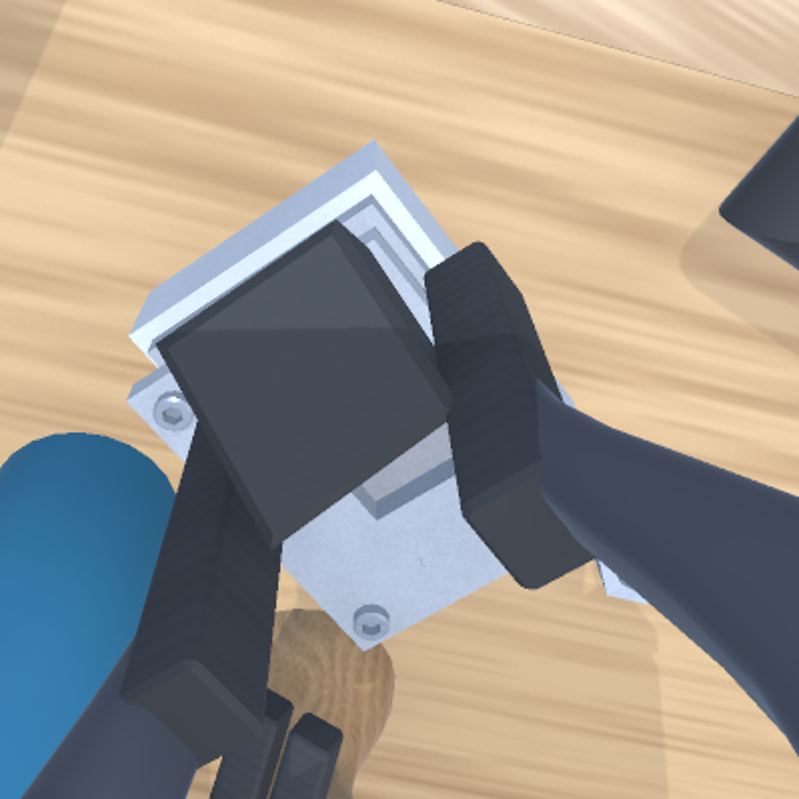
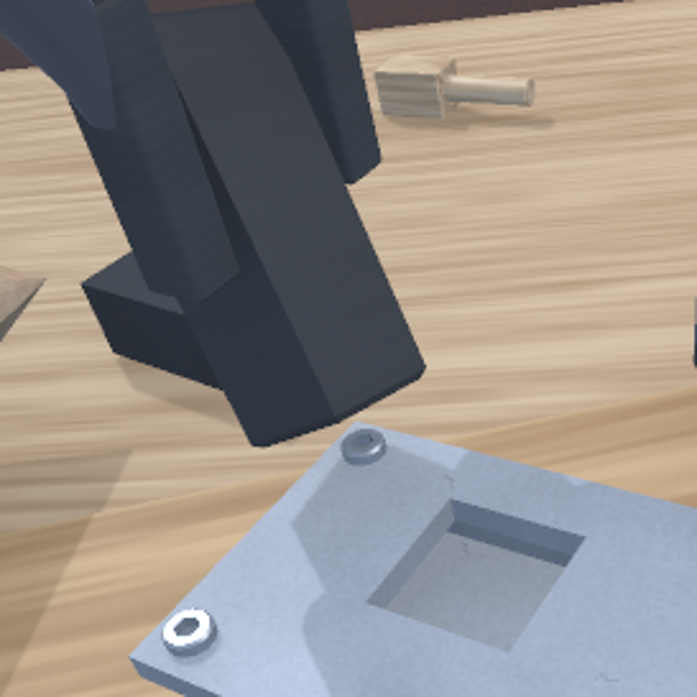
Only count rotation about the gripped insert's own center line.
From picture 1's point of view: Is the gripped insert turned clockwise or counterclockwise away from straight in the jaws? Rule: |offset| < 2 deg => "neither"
counterclockwise
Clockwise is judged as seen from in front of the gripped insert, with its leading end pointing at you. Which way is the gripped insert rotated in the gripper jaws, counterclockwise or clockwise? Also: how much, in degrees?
clockwise, 3 deg
